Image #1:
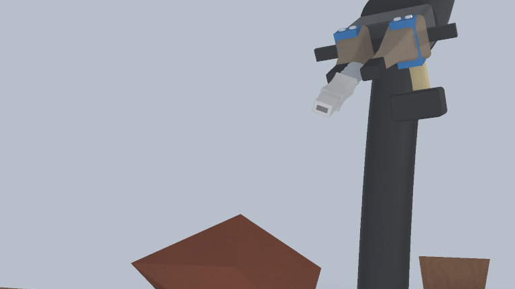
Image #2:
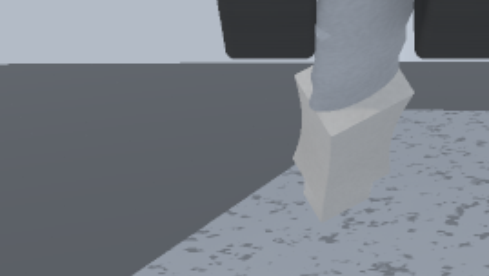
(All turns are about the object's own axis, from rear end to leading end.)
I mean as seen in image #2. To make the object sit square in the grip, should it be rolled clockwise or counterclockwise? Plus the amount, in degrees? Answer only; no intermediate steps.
29° clockwise
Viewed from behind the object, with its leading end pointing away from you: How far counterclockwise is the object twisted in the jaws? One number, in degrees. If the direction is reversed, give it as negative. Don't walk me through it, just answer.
29
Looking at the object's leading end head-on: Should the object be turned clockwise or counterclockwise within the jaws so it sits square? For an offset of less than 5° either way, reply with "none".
Counterclockwise
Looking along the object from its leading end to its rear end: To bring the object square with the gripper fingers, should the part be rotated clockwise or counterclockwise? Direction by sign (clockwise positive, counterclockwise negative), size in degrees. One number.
-29
